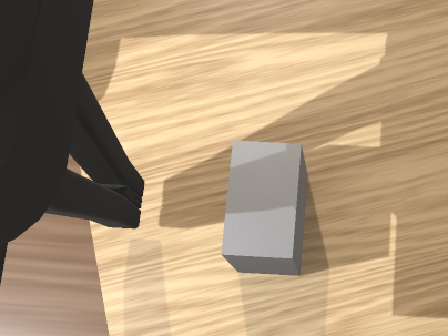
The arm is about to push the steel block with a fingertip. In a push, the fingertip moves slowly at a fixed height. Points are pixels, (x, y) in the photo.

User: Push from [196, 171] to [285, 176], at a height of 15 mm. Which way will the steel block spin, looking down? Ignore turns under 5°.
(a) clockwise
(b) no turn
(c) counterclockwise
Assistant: a
